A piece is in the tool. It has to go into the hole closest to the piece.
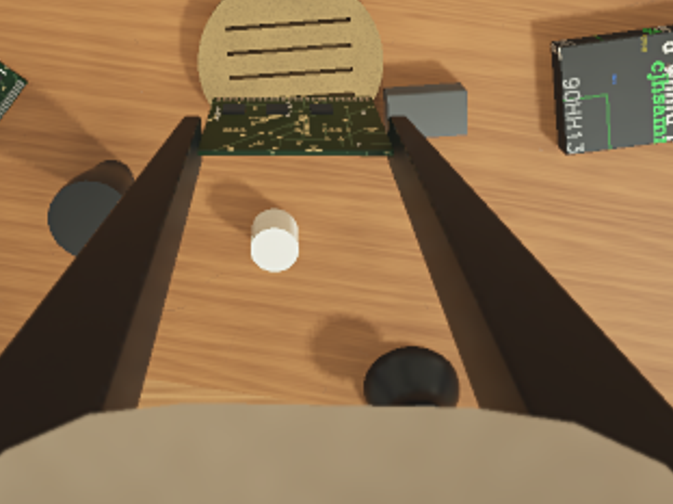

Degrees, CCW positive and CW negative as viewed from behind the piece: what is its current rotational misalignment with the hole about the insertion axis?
-4.0°
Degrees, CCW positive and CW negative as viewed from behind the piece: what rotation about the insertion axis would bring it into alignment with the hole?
4.0°
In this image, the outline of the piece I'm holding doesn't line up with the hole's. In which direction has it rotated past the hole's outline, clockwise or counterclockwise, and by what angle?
Clockwise, 4.0°.
